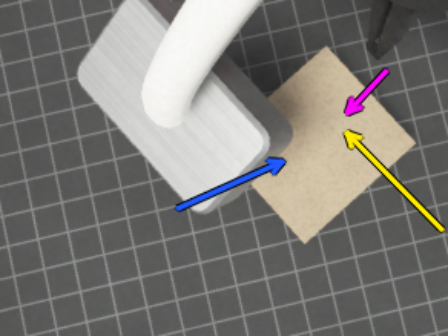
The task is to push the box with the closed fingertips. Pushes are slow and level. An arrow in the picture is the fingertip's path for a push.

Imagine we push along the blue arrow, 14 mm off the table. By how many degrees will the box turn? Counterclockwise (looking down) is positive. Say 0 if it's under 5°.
0
